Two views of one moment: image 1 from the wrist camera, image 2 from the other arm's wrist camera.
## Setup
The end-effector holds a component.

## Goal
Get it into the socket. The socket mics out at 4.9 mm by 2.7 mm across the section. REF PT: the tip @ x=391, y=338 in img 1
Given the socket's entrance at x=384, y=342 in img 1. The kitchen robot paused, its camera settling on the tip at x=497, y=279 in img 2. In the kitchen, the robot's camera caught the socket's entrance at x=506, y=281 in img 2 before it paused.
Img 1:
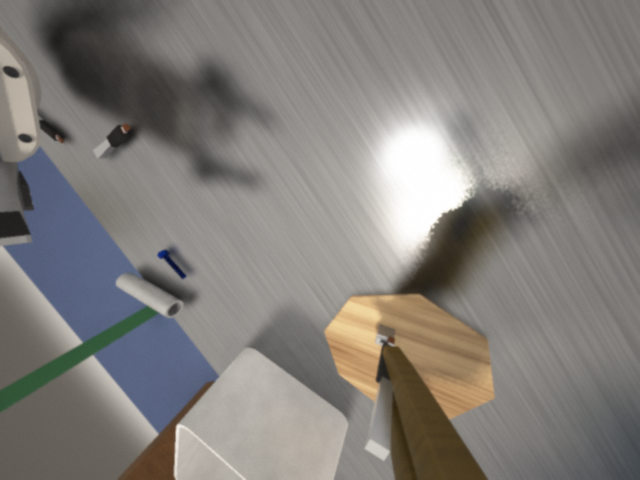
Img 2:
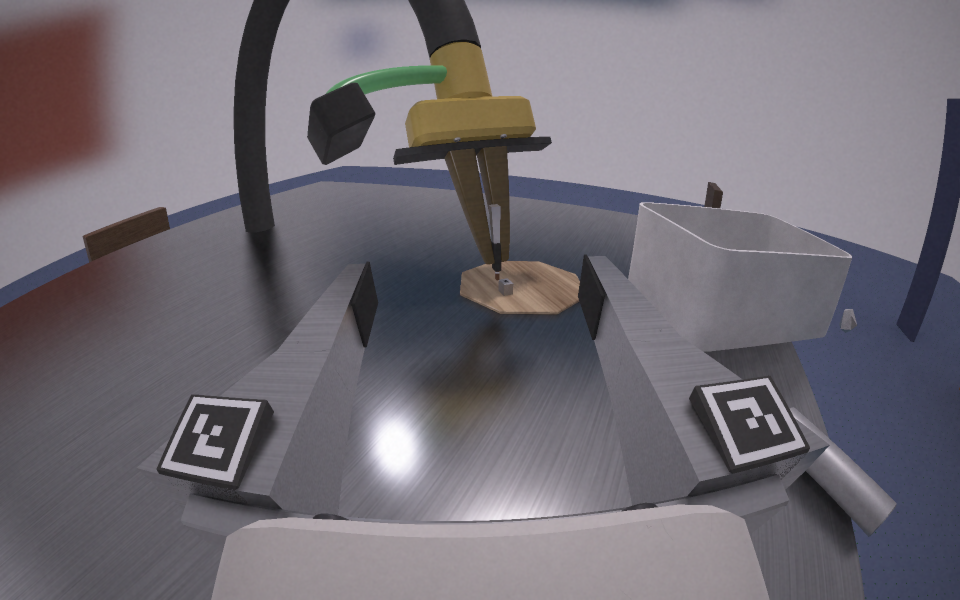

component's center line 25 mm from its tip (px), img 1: x=386, y=376
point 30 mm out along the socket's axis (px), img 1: x=374, y=390
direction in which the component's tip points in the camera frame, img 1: [0.38, -0.29, 0.88]
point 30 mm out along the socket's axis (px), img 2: x=507, y=241
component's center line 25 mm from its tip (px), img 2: x=496, y=246
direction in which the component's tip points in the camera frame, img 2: [0.05, 0.89, 0.46]
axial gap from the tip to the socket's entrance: 1.0 mm
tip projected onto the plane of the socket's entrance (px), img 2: x=497, y=280
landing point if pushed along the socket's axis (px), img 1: x=391, y=337
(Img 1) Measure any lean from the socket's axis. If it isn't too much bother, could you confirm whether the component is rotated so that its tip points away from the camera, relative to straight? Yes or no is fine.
Yes
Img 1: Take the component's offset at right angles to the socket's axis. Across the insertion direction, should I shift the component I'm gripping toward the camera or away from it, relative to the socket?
I should shift it away from the camera.
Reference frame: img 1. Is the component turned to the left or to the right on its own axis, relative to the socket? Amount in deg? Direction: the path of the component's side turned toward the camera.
Hard to tell from this view: somewhere between 30° left and 13° right. I'd look again from closer, or from another side.
